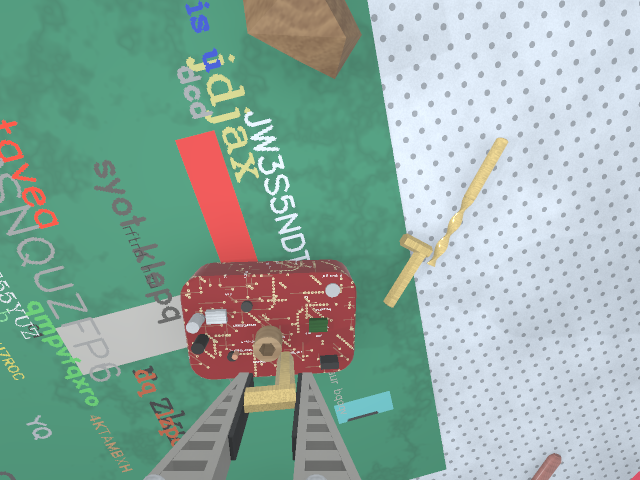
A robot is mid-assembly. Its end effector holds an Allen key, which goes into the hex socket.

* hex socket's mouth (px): (267, 349)
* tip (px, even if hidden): (285, 358)
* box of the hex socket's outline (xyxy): [259, 343, 275, 356]
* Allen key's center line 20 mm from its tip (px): (285, 374)
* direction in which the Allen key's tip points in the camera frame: [-0.11, 0.07, 0.99]
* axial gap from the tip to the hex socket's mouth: 3 mm
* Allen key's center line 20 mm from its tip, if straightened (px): (284, 389)
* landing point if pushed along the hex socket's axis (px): (285, 354)
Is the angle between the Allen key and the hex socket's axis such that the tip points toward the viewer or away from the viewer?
away
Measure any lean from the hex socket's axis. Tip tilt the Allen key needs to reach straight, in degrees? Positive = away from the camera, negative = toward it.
-19°
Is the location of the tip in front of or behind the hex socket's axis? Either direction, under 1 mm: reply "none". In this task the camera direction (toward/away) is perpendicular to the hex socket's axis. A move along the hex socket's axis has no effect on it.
behind
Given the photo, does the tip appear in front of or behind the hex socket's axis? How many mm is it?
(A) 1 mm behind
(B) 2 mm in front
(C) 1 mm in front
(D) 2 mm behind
D
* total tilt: 19°
